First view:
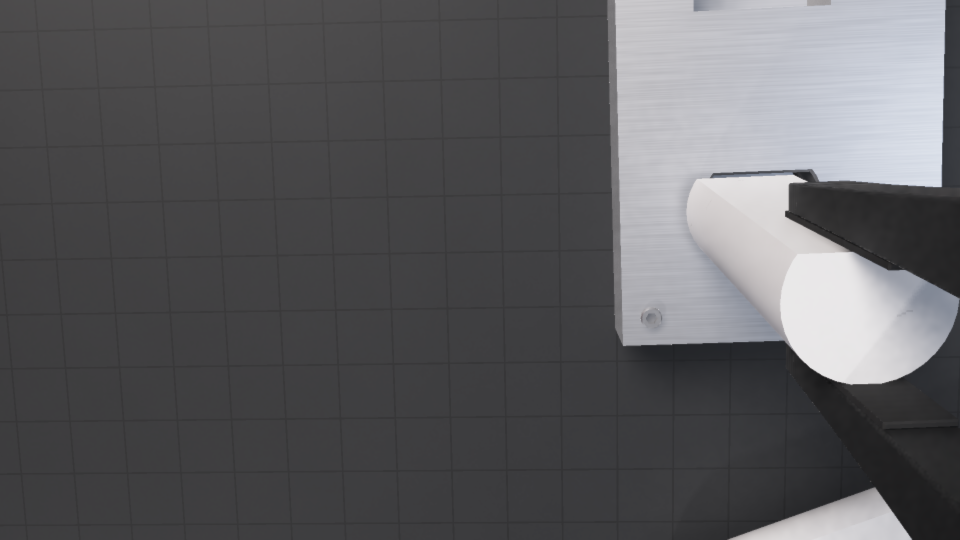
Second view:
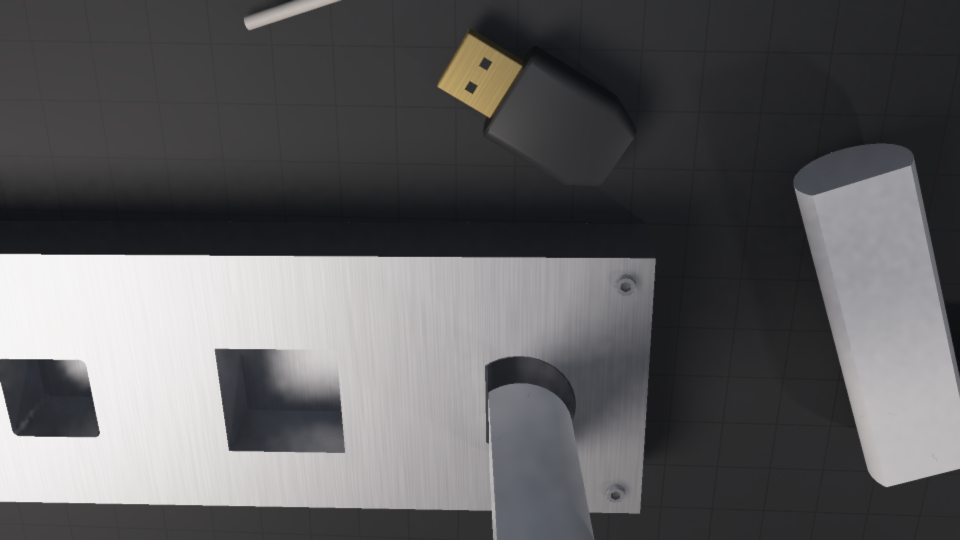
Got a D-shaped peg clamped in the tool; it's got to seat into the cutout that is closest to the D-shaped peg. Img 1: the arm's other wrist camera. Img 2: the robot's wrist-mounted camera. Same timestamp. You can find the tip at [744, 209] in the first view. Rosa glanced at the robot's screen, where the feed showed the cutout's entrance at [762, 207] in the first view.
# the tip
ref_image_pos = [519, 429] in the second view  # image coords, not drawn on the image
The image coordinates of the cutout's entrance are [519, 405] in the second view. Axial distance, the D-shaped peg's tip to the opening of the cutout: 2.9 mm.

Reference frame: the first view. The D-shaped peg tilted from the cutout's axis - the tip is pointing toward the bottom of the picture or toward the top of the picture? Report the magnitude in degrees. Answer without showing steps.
4.1° up
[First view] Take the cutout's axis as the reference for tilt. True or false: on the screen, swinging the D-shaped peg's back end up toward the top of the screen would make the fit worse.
False
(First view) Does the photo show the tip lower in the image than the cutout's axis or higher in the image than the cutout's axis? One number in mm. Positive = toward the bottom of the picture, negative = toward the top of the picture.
0.2
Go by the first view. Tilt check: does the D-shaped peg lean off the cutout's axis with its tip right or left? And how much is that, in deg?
0.7° left
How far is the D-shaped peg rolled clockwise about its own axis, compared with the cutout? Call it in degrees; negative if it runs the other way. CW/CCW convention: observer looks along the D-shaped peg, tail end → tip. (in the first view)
0.0
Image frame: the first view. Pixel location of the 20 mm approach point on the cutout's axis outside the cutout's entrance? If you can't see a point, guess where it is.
[789, 217]
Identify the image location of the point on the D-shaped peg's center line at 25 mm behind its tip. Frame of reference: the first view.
[778, 234]
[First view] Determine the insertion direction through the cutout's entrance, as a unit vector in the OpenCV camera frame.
[0.04, -0.15, 0.99]
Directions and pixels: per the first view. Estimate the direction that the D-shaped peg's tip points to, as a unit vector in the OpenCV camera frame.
[0.03, -0.22, 0.98]
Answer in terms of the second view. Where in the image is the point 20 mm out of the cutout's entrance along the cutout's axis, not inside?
[517, 462]
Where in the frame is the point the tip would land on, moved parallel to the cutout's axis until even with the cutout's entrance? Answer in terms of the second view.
[519, 421]
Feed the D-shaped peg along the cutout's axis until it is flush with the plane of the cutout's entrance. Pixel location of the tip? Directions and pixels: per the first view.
[741, 208]
